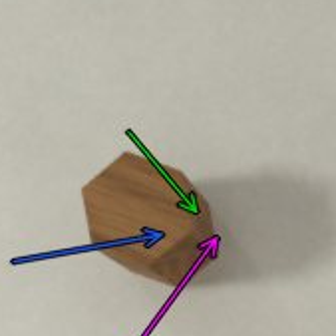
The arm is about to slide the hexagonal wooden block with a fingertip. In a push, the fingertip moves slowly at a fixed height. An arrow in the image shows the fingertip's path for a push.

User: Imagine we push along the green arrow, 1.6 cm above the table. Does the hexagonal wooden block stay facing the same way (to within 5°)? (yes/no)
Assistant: no
